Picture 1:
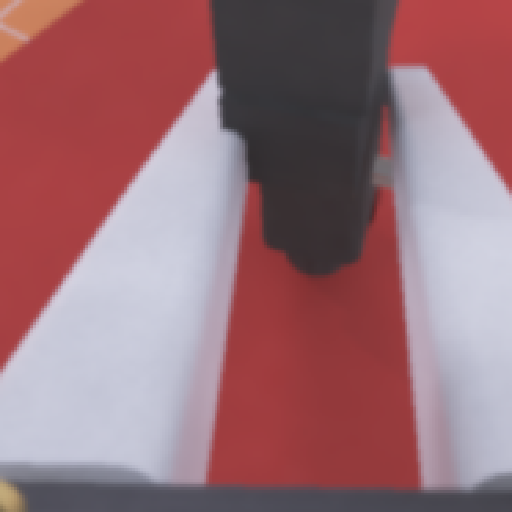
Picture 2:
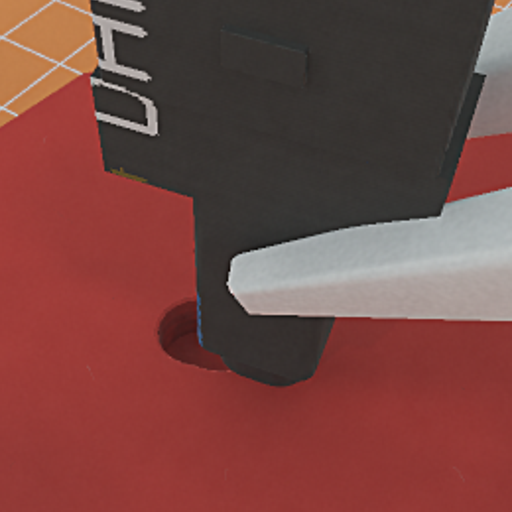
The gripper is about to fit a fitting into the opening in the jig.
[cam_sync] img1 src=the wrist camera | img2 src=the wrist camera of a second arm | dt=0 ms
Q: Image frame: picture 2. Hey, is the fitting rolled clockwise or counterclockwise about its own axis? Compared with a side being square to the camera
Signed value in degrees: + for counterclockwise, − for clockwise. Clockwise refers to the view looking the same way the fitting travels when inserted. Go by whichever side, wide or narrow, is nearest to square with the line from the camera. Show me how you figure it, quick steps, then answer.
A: Across its bottom, its midline runs from [223, 339] to [309, 368]
Square to the camera, that would run from [221, 349] to [311, 357]
So it's rolled about 16° clockwise
Answer: -16

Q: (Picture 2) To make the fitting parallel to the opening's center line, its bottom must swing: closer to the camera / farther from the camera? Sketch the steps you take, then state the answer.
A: Bottom at [266, 353]
50 mm back along its center line: [285, 120]
If it were straight, that would be at [262, 84]
The difference has a component of 33.9 px closer to the camera
At about 5.94 px/mm, that's 33.9 / 5.94 = 5.7 mm
Its rear end leans asin(5.7 / 50) = 7° that way, so its bottom points farther from the camera
Answer: closer

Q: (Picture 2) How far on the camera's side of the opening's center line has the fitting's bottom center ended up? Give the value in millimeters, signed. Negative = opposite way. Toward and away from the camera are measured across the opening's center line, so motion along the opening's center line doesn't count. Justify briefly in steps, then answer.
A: Picture 2: bottom at [266, 353], opening at [210, 332]
Picture 1: bottom at [320, 235], opening at [341, 189]
Let g be the gap along the axis, d the offset away from picture 2's camera, and s the offset to the right in picture 2
s ≈ 8.4 mm
In picture 2 it looks -3.8 mm out along the axis: 0.61 g + 0.79 d - 0.04 s = -3.8
In picture 1 it looks -1.7 mm across the axis (right is positive): 0.93 d + 0.37 s = -1.7
Solving: g = 1.0 mm, d = -5.2 mm
Answer: 5.2

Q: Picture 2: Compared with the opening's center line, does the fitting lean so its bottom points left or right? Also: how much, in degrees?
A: 2° left

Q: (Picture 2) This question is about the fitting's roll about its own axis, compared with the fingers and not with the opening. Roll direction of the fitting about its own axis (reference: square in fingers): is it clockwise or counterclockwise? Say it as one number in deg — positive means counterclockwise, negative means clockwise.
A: -12

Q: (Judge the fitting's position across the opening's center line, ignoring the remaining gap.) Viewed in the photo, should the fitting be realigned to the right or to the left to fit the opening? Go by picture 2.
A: Left
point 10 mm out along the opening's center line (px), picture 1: [349, 152]
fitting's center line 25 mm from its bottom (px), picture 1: [322, 141]
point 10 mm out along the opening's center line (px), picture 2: [206, 291]
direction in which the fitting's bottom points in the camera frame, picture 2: [-0.01, 0.55, 0.84]
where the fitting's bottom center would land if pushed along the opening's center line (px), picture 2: [266, 357]
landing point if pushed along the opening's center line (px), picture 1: [320, 238]

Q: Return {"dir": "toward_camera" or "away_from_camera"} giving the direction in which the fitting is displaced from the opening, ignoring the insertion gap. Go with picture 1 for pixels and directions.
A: {"dir": "toward_camera"}

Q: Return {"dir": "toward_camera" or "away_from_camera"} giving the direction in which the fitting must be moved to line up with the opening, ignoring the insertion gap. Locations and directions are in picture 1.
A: {"dir": "away_from_camera"}

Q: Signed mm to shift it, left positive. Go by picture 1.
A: -1.8 mm

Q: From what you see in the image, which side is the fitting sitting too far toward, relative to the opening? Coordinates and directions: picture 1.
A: The left

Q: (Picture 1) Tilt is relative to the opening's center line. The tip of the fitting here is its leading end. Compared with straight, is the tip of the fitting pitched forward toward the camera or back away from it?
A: The tip is pitched back away from the camera.

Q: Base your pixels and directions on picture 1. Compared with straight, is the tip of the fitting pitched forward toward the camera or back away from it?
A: The tip is pitched back away from the camera.
